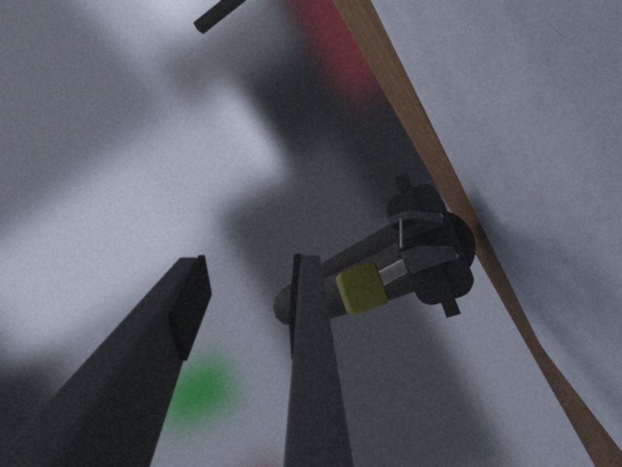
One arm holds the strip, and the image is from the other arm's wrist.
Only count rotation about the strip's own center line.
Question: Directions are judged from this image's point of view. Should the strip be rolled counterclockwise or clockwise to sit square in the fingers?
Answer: counterclockwise

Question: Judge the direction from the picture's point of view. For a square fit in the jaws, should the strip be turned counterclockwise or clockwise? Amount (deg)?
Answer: counterclockwise, 18.3°
